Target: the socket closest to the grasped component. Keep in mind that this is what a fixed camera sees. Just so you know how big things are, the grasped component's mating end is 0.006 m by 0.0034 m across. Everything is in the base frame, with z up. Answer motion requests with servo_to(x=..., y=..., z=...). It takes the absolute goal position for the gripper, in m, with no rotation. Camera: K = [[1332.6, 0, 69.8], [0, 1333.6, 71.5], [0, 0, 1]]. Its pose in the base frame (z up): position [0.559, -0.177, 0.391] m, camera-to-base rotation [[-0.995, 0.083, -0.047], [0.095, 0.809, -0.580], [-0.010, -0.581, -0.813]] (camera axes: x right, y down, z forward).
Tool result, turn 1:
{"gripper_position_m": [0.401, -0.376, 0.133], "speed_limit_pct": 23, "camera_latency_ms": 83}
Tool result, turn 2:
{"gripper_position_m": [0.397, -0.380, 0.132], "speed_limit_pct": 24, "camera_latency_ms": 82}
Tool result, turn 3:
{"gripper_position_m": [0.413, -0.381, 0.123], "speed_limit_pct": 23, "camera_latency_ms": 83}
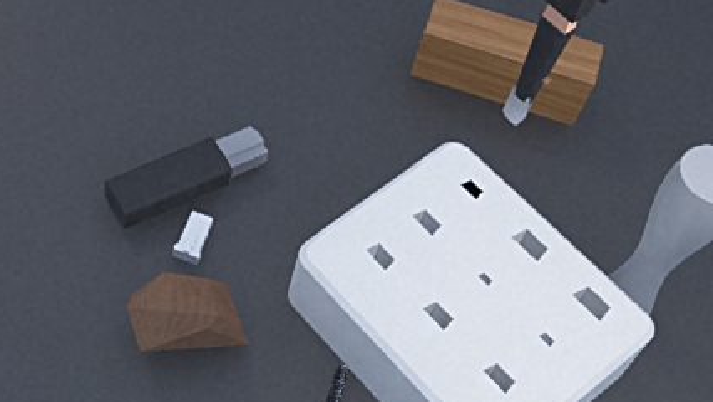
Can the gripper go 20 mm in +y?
servo_to(x=0.413, y=-0.361, z=0.123)
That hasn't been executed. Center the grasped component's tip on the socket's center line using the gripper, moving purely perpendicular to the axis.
servo_to(x=0.416, y=-0.380, z=0.123)
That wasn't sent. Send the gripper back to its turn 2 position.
servo_to(x=0.397, y=-0.380, z=0.132)
